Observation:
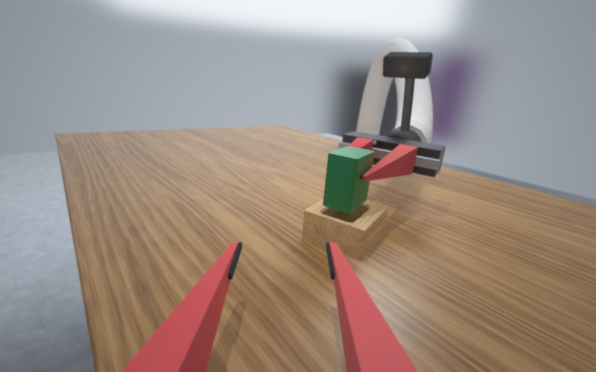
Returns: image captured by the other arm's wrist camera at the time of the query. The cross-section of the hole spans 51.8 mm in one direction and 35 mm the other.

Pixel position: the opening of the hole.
(346, 209)
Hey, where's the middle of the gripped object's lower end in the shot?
(345, 202)
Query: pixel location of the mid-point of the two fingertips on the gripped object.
(345, 173)
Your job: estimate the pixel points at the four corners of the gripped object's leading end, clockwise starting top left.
(321, 205), (341, 192), (367, 200), (349, 214)
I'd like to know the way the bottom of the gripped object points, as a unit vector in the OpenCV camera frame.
[-0.07, 0.94, 0.34]
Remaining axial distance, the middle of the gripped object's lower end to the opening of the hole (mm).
7 mm
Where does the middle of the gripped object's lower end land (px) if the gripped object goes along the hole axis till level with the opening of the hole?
(344, 208)
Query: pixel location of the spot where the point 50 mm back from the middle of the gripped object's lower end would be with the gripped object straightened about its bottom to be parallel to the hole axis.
(351, 156)
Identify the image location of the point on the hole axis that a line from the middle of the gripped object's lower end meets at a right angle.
(347, 203)
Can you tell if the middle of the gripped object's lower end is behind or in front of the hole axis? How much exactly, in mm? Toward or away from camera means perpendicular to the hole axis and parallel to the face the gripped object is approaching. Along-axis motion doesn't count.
Hard to tell from this view: somewhere between 4 mm in front and 7 mm behind. A closer look or another angle would help.
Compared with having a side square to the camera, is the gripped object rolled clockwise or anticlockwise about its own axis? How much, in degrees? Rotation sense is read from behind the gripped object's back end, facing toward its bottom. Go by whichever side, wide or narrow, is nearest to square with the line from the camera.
Clockwise, 22°
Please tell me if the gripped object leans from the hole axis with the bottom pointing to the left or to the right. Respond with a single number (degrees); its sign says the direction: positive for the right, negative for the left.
0
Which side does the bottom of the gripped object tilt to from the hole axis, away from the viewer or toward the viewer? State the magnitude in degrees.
0°
